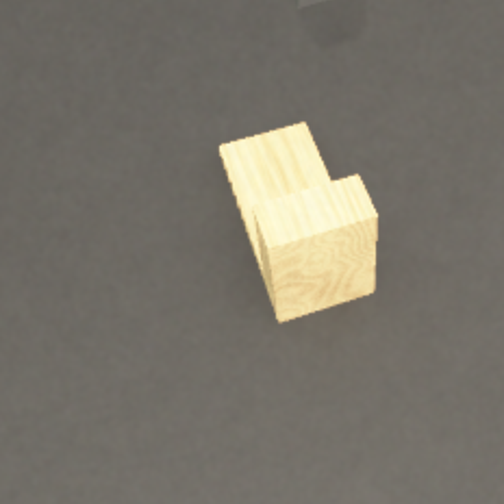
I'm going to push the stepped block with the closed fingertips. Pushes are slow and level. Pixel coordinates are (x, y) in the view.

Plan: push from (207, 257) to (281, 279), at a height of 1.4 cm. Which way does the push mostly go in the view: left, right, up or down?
right

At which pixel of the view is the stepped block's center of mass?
(304, 230)

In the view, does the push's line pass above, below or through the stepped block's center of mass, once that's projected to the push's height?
Below it

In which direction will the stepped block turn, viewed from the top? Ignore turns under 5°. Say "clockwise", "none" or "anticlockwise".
anticlockwise
